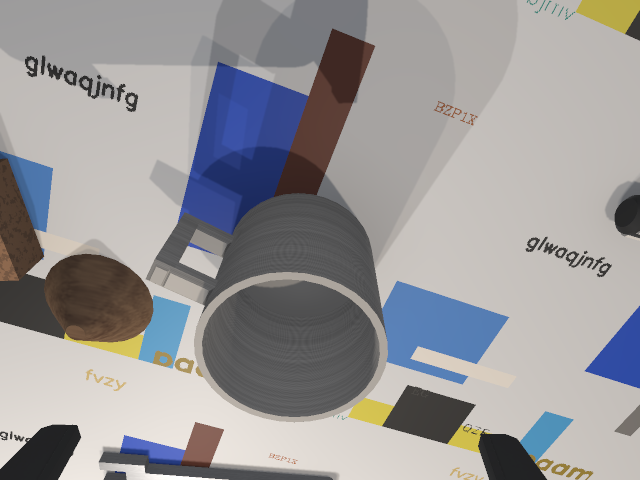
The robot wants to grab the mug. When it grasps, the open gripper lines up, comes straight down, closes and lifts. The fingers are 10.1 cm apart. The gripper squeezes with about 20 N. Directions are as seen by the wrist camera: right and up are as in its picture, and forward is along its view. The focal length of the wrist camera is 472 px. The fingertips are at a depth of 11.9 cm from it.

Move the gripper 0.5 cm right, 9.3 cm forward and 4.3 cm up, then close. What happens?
A finger hits the mug on the way in.

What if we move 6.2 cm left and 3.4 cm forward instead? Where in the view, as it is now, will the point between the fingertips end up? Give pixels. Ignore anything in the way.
[96, 391]

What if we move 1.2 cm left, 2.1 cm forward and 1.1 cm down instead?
[245, 442]

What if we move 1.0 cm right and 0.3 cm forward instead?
[317, 429]
